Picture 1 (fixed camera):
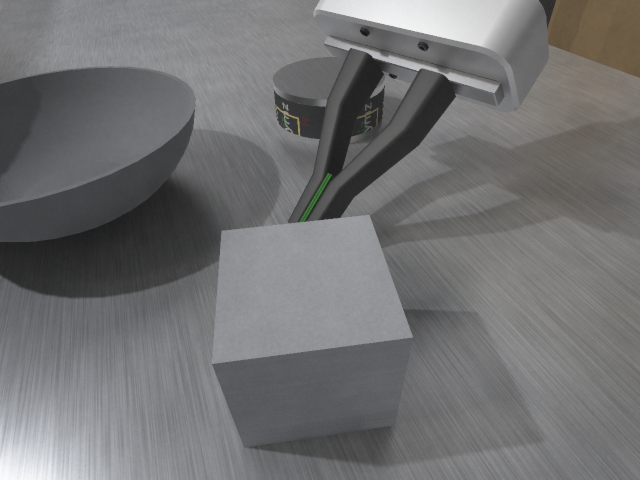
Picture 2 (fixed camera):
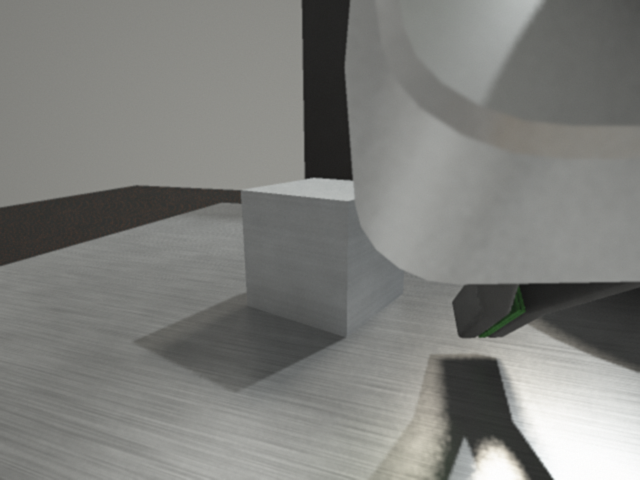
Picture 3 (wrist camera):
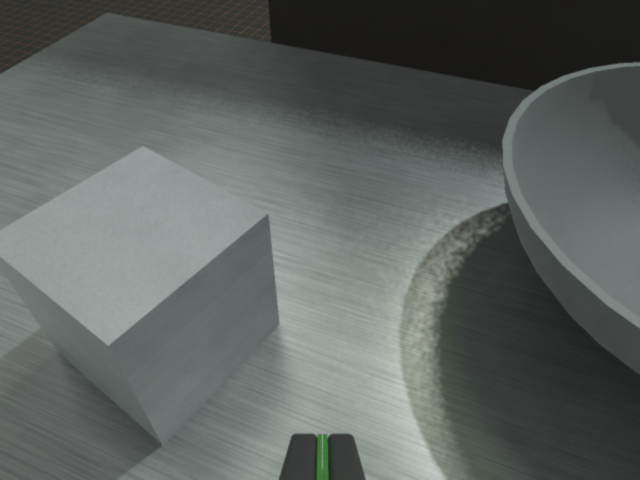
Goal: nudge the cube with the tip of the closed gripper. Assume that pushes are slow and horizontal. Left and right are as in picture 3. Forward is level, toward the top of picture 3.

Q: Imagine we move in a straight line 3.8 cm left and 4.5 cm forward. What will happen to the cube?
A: It slides, and turns counterclockwise by about 10° (seen from above).

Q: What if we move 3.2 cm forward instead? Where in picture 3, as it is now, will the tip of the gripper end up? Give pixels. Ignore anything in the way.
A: (322, 358)

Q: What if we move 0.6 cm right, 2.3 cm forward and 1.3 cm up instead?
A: (343, 360)
